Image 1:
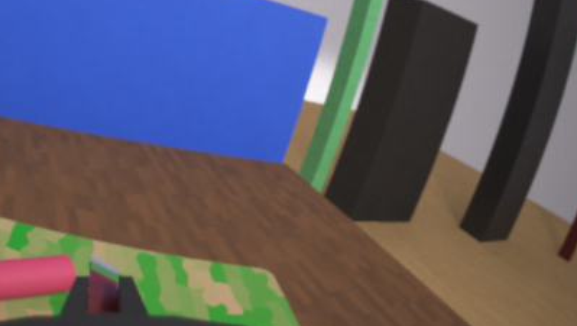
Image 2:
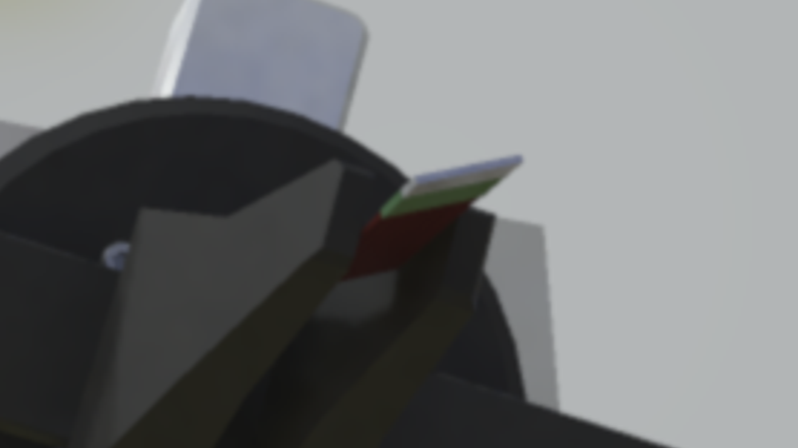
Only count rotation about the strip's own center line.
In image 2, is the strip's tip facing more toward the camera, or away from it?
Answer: Toward
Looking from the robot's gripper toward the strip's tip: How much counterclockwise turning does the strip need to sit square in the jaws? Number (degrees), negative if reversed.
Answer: 31
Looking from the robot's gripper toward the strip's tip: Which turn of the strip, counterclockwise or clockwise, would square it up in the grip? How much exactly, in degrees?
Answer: Counterclockwise, 31 degrees
